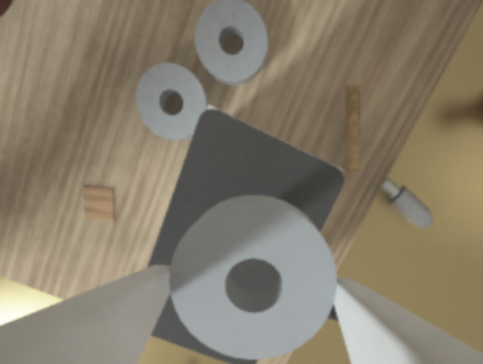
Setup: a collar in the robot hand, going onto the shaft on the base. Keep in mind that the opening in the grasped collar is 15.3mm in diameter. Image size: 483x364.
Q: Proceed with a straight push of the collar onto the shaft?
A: Yes. It's lined up and straight, so push it straight on.
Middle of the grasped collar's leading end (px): (255, 269)
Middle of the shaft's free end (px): (252, 261)
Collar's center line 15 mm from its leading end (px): (253, 285)
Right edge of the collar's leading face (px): (326, 275)
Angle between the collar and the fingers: 1 degree
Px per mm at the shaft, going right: 3.1
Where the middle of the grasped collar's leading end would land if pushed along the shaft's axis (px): (255, 261)
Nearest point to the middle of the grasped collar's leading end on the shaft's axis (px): (251, 268)
